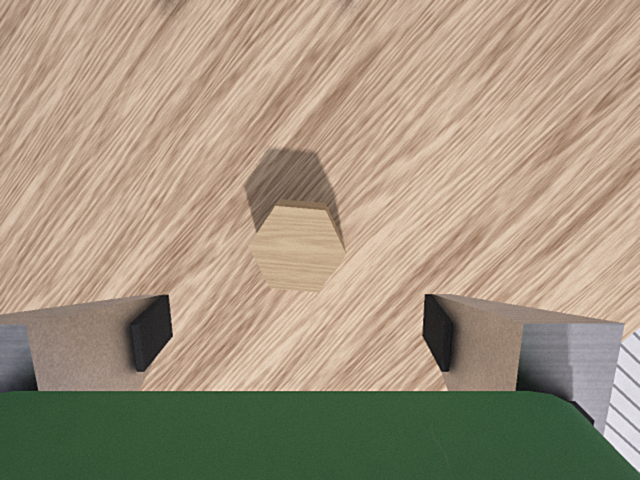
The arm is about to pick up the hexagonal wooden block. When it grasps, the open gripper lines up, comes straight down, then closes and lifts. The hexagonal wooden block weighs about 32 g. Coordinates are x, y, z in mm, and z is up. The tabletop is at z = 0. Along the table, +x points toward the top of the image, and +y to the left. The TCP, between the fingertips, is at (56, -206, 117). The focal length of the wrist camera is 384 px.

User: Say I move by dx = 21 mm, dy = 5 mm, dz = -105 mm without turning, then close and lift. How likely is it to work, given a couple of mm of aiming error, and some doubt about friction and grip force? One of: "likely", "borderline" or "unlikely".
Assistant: borderline

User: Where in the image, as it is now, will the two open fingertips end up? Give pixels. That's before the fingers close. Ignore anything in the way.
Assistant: (230, 203) and (371, 203)

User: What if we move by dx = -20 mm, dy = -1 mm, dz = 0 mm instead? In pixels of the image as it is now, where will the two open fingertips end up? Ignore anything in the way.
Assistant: (180, 371) and (423, 371)
